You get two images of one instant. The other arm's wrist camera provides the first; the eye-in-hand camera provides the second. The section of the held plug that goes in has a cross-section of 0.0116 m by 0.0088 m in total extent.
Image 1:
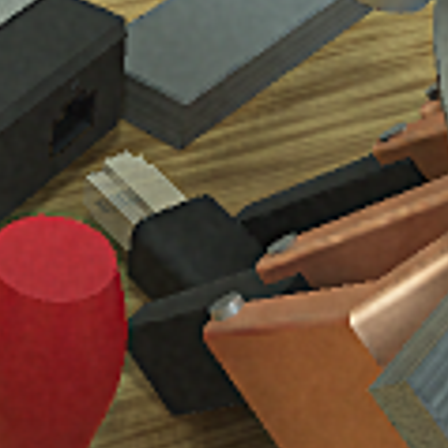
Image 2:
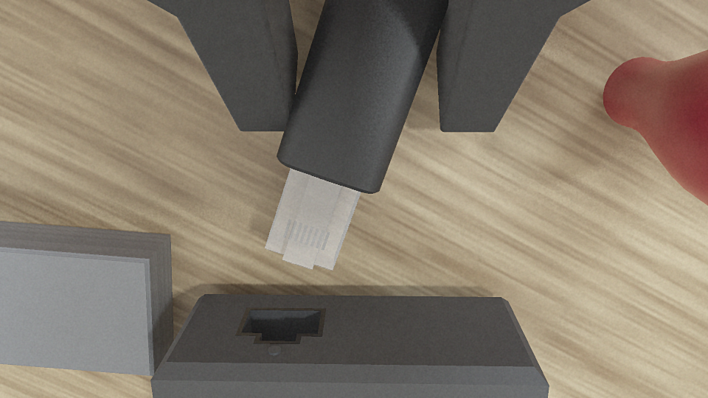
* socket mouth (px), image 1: (72,125)
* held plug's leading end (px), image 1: (111,179)
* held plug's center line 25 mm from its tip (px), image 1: (206,273)
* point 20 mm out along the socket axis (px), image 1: (172,174)
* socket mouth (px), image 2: (282,321)
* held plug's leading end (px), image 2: (300,253)
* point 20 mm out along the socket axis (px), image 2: (277,207)
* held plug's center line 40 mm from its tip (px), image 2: (381,17)
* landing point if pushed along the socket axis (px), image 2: (302,306)
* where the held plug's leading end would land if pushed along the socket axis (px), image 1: (62,154)
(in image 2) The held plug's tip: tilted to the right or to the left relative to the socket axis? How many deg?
left, 19 degrees
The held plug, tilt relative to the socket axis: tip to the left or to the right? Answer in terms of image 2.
left
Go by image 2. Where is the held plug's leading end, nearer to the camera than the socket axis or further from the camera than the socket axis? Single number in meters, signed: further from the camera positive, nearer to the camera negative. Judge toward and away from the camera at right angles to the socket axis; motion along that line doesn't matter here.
0.0045
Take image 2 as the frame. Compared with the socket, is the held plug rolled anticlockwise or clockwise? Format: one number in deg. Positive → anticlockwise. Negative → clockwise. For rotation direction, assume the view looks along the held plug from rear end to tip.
0
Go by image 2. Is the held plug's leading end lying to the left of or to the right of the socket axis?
right
